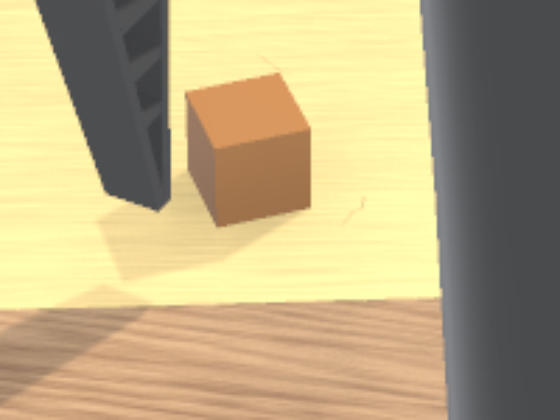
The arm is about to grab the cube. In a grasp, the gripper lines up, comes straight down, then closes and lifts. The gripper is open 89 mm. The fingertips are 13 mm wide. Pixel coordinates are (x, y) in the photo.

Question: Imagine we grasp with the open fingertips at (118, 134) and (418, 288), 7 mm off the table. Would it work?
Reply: No.
